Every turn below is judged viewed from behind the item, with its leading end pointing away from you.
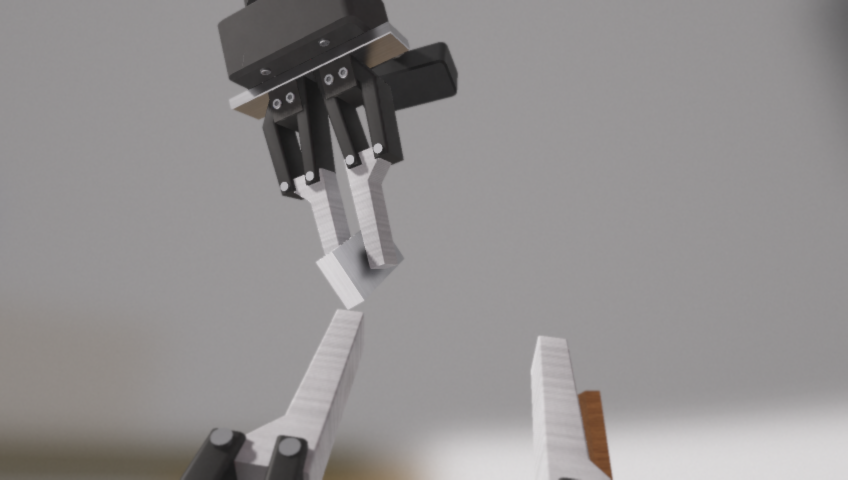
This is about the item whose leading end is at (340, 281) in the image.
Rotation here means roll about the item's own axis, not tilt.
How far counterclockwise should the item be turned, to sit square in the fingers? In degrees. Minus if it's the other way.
+12
